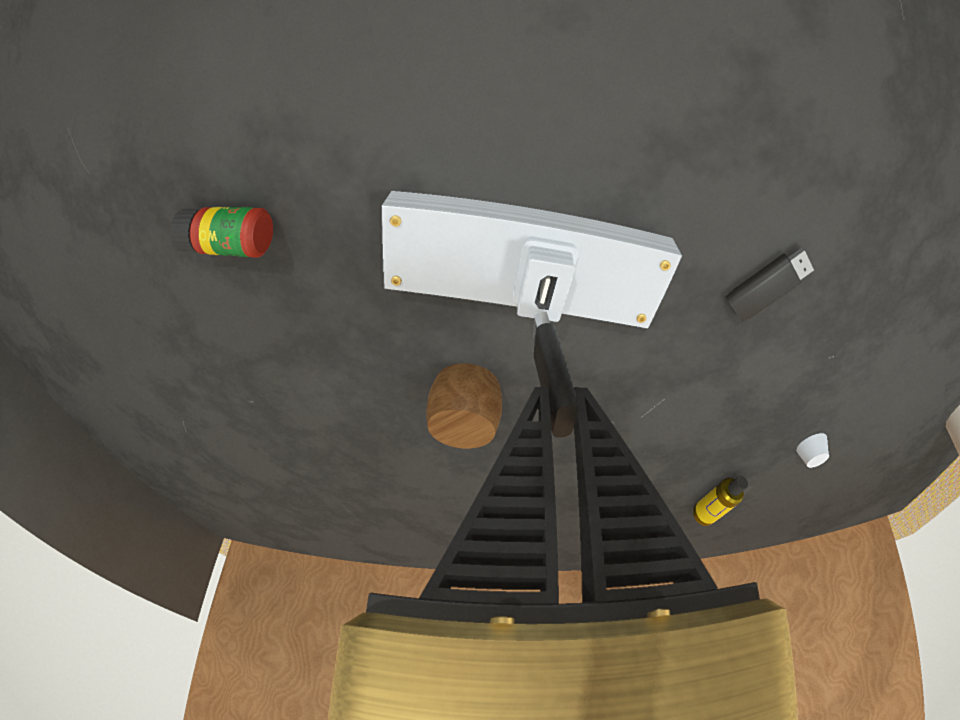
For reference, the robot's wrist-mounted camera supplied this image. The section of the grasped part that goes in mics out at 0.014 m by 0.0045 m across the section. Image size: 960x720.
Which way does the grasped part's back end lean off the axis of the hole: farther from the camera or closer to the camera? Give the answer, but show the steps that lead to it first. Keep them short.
Leading end at (539, 325)
30 mm back along its center line: (555, 385)
If it were straight, that would be at (540, 384)
The difference has a component of 2.4 px farther from the camera
At about 1.95 px/mm, that's 2.4 / 1.95 = 1.2 mm
Its back end leans asin(1.2 / 30) = 2° that way, so its leading end points closer to the camera
Final answer: Farther
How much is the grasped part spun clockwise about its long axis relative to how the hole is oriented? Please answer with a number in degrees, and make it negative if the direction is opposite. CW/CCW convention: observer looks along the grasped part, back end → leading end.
-8
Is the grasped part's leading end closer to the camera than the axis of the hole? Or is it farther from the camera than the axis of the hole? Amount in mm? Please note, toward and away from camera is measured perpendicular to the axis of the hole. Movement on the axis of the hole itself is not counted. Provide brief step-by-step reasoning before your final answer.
Leading end at (539, 325), hole at (545, 292)
Gap along the axis ≈ 1.6 mm
Pushed straight in, it lands at (539, 322)
Its miss has a component of 29.3 px farther from the camera
Scale that way ≈ 2.08 px/mm
Offset = 29.3 / 2.08 = 14.1 mm
Final answer: 14.1 mm farther
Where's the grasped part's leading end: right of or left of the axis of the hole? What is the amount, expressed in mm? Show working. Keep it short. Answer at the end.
Leading end at (539, 325), hole at (545, 292)
Gap along the axis ≈ 1.6 mm
Pushed straight in, it lands at (539, 322)
Its miss has a component of 7.1 px left
Scale that way ≈ 2.66 px/mm
Offset = 7.1 / 2.66 = 2.7 mm
Final answer: 2.7 mm left
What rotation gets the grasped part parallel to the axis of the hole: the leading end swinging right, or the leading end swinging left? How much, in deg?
10° right
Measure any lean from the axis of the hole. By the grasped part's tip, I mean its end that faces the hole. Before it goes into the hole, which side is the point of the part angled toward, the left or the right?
It's angled toward the left.
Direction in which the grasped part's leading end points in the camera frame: [-0.09, -0.73, 0.67]
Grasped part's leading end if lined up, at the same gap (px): (545, 295)
